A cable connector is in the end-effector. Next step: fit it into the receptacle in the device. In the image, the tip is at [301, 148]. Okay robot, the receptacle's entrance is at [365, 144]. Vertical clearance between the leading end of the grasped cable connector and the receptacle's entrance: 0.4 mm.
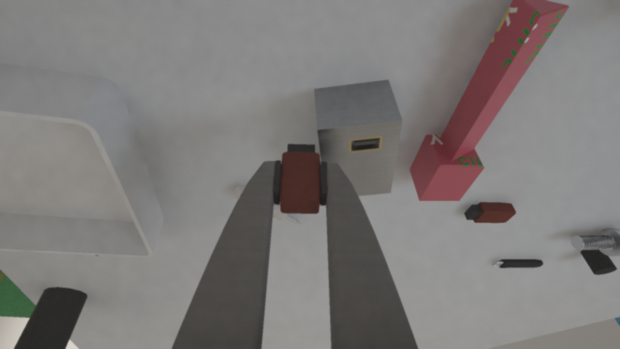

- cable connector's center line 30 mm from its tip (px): [299, 206]
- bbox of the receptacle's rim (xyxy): [351, 137, 380, 151]
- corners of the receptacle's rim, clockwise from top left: [351, 140], [380, 137], [379, 148], [351, 151]
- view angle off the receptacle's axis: 46°
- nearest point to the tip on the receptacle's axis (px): [365, 145]
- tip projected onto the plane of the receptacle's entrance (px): [301, 147]
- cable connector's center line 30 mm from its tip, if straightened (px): [302, 206]
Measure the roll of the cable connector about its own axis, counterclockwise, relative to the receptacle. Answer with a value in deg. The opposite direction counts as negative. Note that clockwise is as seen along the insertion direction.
-9
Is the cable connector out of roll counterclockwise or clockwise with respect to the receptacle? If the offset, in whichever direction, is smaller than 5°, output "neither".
clockwise
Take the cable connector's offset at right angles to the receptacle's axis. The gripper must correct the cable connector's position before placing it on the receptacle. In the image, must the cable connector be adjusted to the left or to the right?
To the right
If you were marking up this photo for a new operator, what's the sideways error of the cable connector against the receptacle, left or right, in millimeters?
Left, 27.8 mm
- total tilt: 2°
